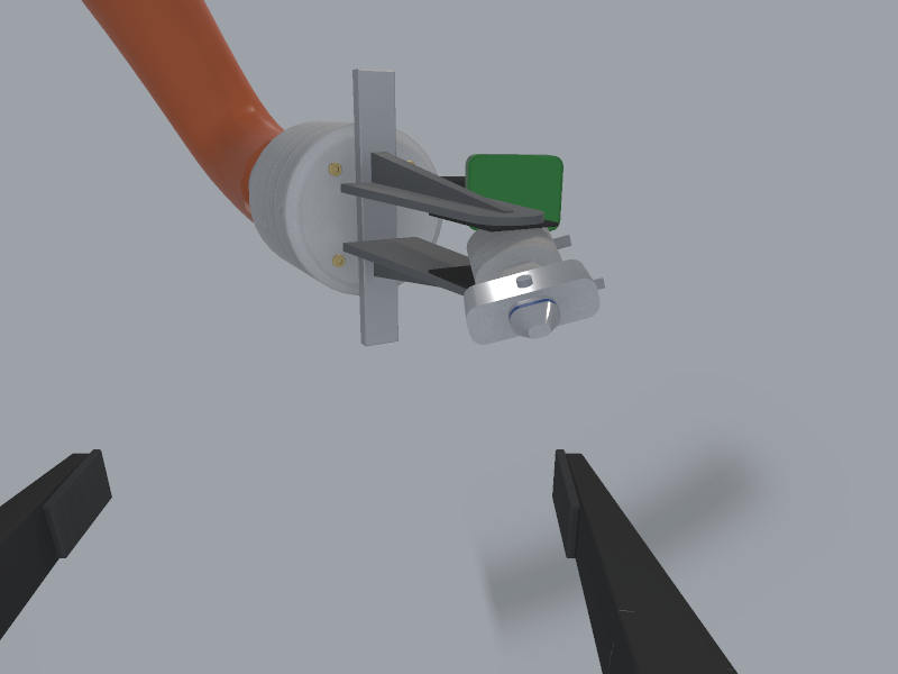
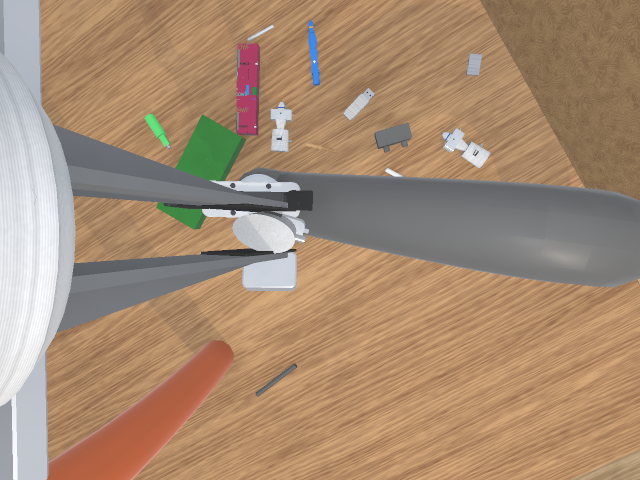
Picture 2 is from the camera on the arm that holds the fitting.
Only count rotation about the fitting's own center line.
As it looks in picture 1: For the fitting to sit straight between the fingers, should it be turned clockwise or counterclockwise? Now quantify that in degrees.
16° clockwise

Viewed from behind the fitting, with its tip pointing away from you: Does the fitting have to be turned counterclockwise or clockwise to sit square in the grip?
Counterclockwise

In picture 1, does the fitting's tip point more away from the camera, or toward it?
Toward
